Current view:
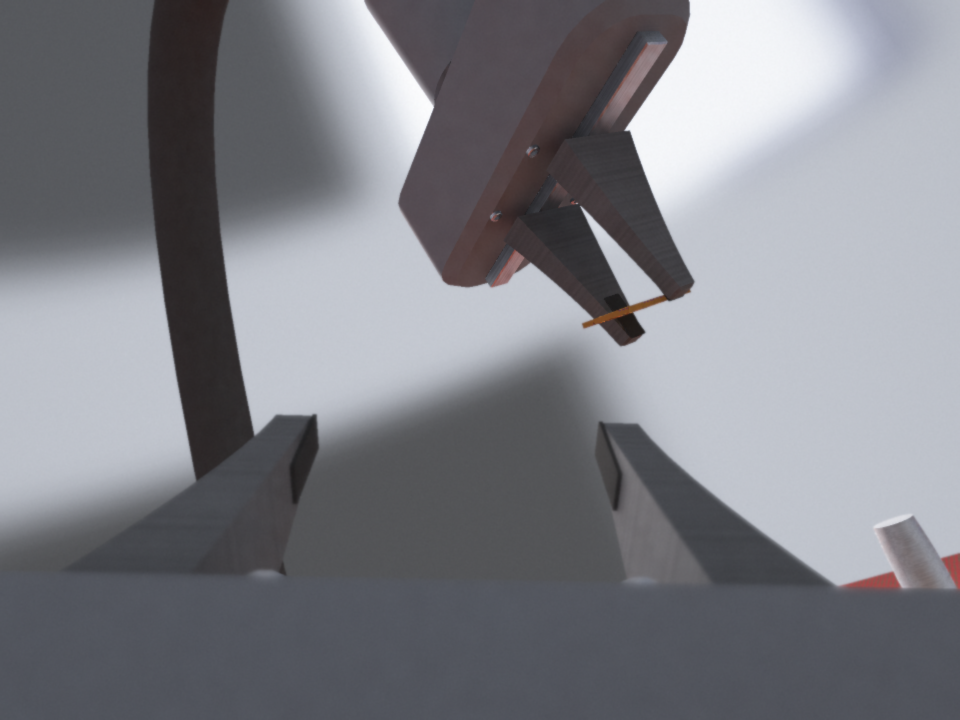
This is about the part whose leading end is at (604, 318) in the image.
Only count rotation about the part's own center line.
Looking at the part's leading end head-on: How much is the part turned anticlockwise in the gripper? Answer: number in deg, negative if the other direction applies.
-20

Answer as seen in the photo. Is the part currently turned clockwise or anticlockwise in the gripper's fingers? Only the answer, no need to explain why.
Clockwise
